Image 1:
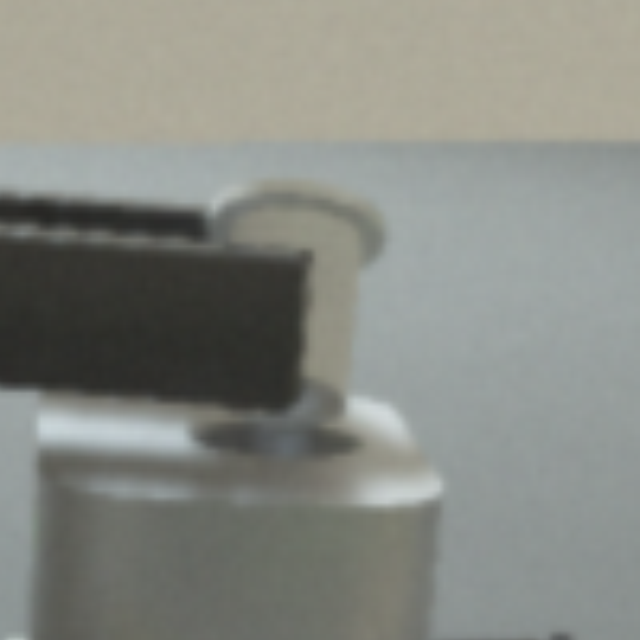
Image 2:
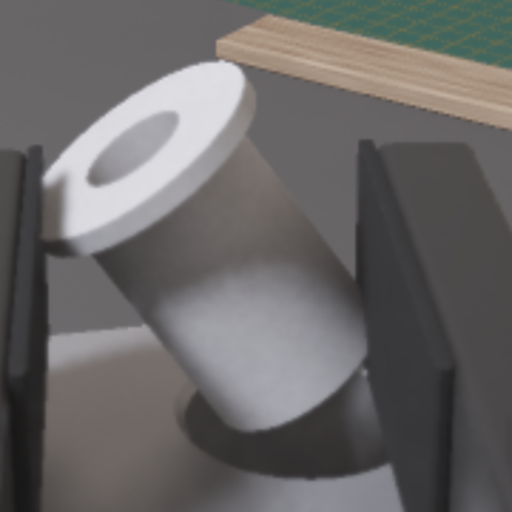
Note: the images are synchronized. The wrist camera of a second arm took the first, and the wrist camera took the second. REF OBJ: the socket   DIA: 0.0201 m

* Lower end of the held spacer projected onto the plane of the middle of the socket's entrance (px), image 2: [295, 408]
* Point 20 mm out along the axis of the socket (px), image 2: [300, 202]
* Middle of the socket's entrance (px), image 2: [298, 409]
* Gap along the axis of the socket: 4.8 mm
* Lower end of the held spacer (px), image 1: [279, 399]
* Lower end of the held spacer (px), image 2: [296, 360]
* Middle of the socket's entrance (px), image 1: [275, 438]
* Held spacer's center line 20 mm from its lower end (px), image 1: [294, 254]

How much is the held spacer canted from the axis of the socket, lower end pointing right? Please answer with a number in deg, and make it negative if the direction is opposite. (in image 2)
34

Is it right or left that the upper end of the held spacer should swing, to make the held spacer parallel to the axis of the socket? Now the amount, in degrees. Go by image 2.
Right, 34°

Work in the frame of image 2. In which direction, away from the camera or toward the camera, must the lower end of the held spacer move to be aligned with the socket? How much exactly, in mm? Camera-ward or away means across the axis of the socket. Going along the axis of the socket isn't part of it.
Toward, 0.2 mm
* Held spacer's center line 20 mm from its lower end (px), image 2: [164, 190]
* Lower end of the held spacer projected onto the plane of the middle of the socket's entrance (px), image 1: [277, 438]
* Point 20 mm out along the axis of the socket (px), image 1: [285, 277]
